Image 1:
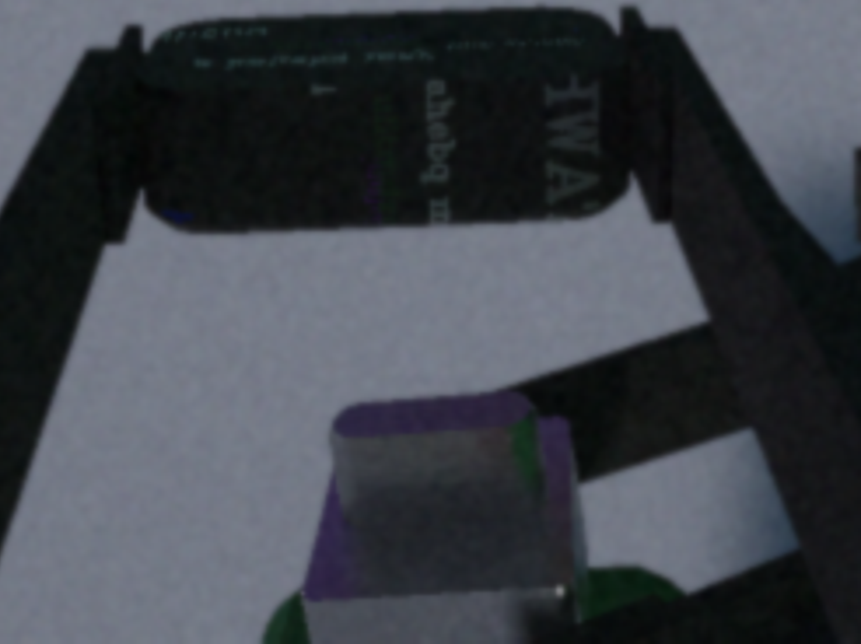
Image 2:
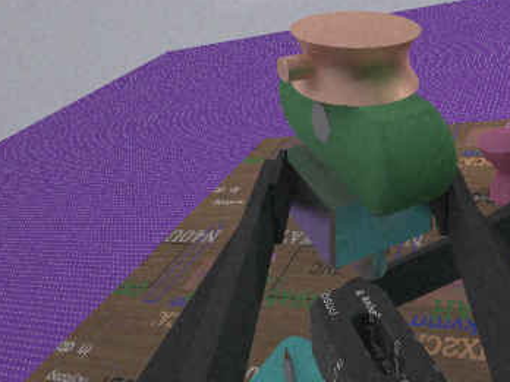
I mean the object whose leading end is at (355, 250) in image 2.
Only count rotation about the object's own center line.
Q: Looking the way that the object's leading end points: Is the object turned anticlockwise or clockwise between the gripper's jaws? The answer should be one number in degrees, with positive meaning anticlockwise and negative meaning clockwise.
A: 28

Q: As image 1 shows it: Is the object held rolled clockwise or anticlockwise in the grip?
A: Clockwise

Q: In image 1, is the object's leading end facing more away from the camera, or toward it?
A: Toward

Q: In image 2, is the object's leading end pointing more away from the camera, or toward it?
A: Away

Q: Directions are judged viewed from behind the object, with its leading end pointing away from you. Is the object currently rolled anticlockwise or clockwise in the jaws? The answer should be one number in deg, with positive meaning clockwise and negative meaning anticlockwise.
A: -28

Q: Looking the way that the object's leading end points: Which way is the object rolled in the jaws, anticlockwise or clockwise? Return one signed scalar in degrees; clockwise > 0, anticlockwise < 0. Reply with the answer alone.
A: -28
